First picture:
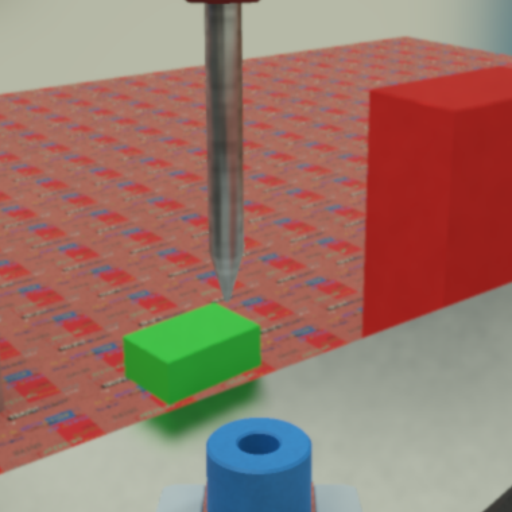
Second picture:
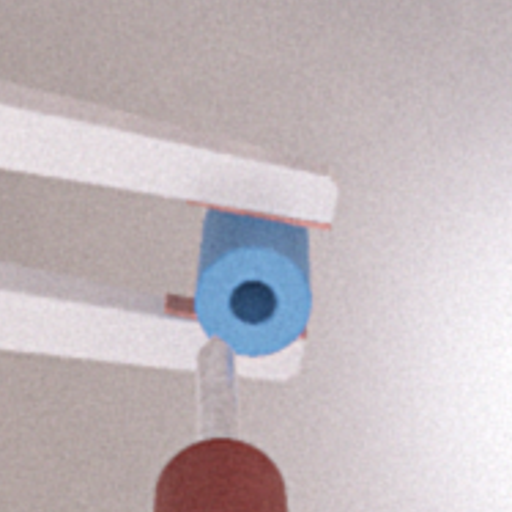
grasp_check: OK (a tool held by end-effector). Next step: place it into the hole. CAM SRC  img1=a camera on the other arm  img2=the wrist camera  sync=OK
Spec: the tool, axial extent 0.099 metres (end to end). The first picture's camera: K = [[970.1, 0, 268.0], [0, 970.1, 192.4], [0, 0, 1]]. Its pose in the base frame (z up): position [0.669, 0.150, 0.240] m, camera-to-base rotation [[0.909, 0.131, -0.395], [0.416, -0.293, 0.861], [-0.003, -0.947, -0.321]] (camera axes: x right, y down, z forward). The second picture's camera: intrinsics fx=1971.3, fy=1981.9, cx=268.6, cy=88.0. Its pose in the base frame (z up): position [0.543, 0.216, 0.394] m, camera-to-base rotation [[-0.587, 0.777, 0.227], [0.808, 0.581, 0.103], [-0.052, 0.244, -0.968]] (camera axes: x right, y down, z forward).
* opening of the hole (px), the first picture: (258, 442)
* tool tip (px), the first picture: (227, 301)
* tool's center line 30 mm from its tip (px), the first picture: (223, 62)
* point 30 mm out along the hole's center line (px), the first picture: (258, 235)
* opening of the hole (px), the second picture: (253, 303)
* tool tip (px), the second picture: (215, 336)
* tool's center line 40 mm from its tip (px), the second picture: (220, 503)
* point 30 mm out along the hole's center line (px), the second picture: (249, 403)
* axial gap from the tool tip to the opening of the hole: 22.8 mm
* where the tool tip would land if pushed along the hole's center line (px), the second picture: (221, 266)
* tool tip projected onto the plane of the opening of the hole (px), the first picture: (229, 461)

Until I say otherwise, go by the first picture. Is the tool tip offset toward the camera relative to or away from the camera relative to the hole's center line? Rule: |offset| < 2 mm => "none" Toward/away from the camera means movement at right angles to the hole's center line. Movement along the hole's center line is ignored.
toward

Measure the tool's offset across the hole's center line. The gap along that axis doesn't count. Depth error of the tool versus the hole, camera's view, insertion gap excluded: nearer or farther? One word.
nearer

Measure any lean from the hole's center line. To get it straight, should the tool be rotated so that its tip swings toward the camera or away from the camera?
Away from the camera

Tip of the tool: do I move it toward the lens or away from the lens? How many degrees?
Away from the lens, 2°

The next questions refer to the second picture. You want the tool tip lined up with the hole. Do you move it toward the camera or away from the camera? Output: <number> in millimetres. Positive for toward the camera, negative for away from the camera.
-4.6

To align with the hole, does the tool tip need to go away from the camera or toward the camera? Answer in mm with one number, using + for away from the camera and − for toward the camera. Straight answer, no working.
4.6

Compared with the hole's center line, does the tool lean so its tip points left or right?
left
